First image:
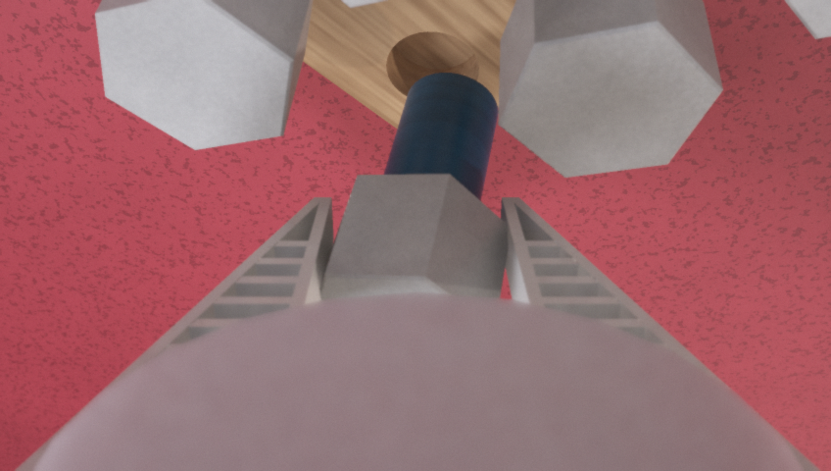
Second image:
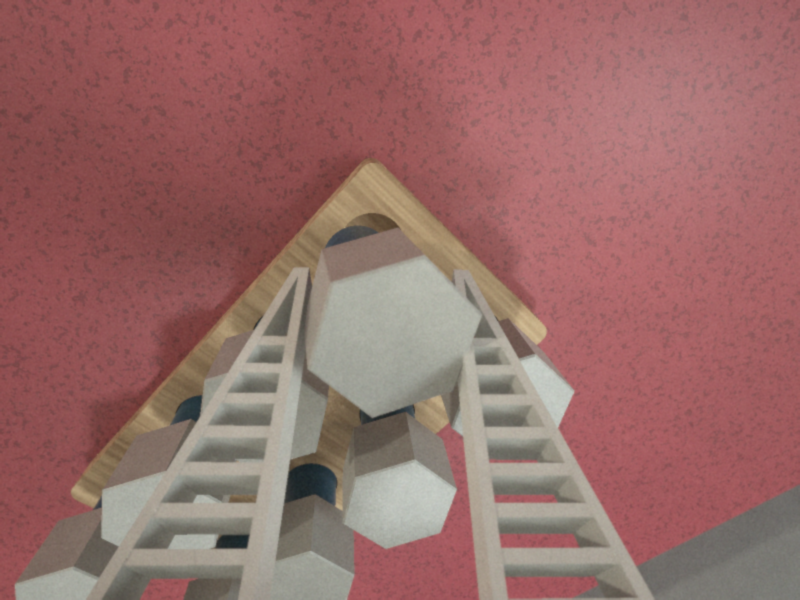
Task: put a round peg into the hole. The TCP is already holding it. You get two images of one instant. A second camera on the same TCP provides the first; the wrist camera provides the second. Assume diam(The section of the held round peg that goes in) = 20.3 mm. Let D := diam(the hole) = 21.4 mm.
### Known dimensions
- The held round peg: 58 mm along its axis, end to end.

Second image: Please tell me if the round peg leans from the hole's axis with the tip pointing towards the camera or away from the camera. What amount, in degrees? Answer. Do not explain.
0°
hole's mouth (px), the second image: [372, 245]
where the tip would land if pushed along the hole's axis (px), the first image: [456, 69]
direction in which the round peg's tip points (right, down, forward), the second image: [-0.22, -0.37, 0.90]
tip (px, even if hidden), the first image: [453, 101]
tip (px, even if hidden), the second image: [356, 257]
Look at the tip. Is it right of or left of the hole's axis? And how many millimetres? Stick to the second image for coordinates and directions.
5 mm left
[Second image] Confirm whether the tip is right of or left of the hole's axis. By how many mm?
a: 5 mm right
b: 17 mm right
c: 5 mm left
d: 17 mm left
c
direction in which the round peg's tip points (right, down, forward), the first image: [0.20, -0.79, 0.58]
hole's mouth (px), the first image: [432, 69]
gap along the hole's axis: 11 mm
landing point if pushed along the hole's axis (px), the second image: [355, 247]
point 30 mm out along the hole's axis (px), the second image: [378, 277]
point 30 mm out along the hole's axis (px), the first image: [422, 166]
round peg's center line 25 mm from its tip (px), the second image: [369, 284]
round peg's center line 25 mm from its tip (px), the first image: [432, 187]
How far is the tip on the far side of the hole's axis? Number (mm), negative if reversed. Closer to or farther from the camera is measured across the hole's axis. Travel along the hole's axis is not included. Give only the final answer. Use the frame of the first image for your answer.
-1
